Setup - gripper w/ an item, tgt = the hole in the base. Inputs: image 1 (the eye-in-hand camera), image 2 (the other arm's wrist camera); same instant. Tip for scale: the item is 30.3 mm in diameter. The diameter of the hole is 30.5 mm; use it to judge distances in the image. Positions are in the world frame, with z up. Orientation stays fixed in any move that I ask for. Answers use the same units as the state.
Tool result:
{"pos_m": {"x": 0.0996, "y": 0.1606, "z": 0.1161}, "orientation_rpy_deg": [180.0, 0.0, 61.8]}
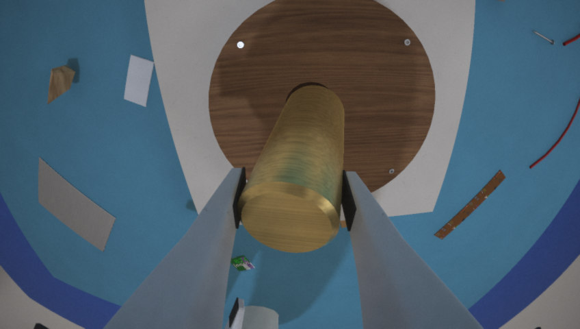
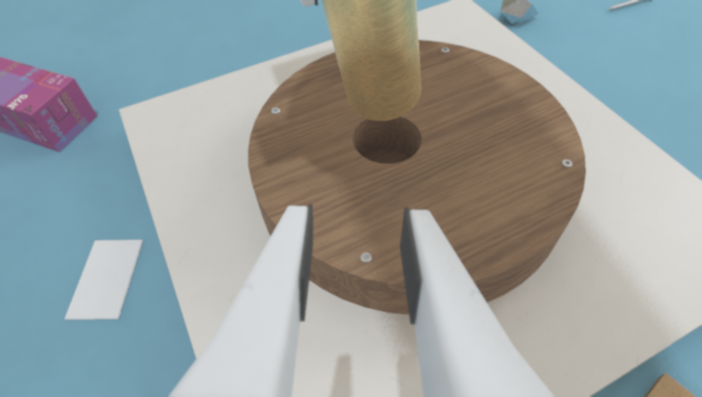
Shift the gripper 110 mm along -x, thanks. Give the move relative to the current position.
{"x": -0.1100, "y": 0.0000, "z": 0.0000}

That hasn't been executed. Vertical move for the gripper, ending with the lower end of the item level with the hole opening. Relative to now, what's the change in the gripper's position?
{"x": 0.0000, "y": 0.0000, "z": -0.0210}
